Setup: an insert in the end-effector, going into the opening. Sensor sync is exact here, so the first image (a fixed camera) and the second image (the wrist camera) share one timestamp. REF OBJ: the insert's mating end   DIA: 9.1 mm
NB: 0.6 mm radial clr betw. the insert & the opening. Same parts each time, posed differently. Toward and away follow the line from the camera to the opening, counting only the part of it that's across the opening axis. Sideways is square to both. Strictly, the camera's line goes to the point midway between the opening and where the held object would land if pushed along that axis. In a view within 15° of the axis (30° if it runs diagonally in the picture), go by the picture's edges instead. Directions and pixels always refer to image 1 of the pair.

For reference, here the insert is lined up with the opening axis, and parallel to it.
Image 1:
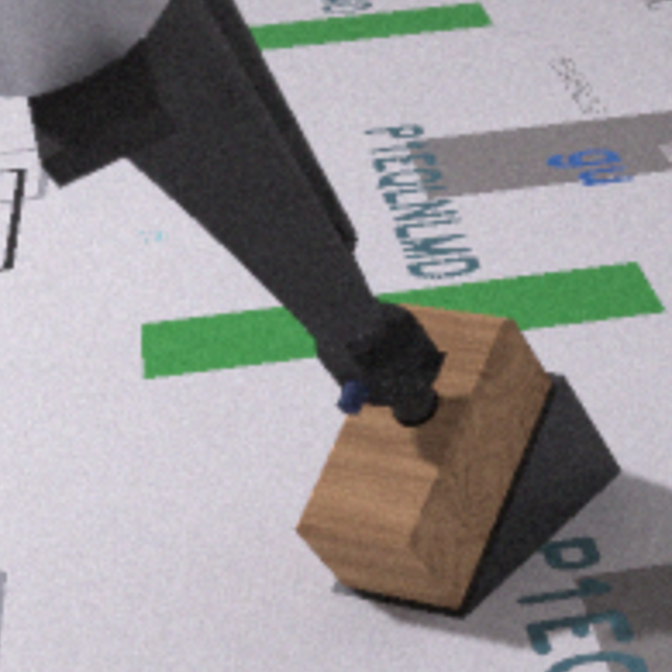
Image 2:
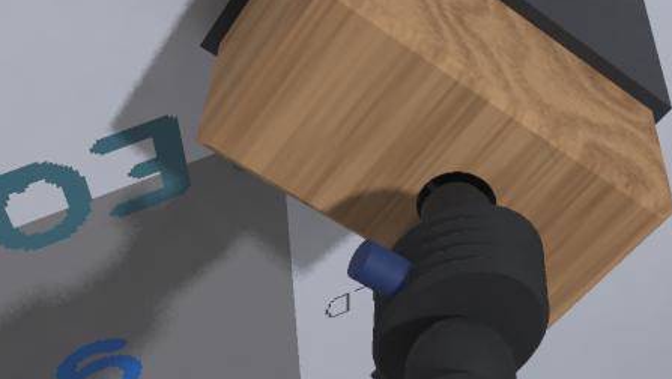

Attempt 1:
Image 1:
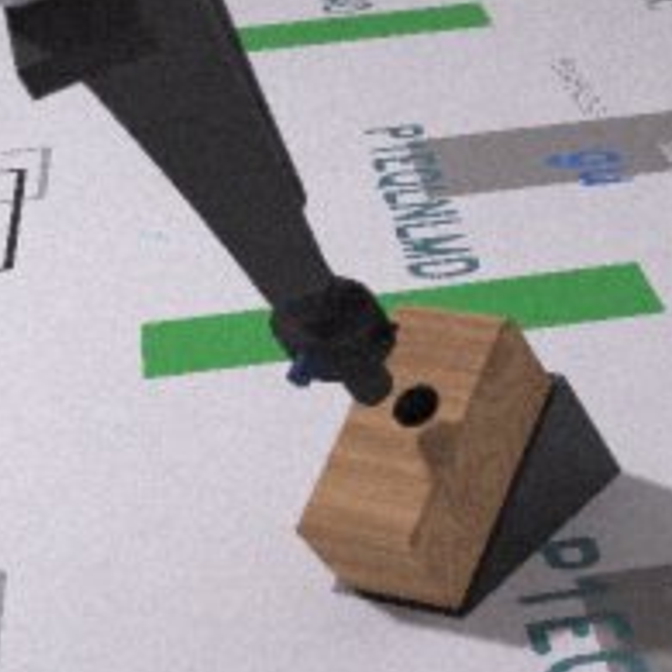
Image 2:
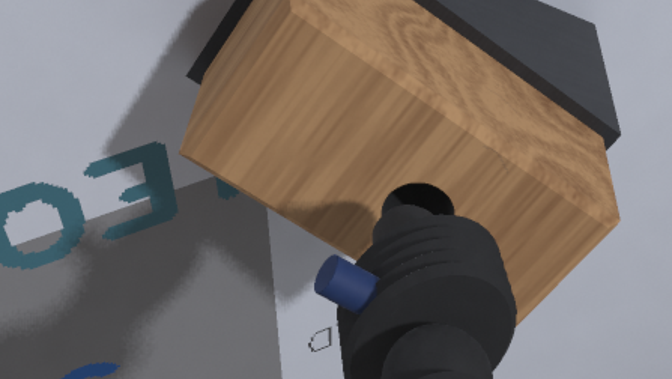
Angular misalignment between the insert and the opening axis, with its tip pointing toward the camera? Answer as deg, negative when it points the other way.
7.4
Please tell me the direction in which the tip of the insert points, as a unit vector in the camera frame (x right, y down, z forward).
[0.35, 0.62, 0.70]
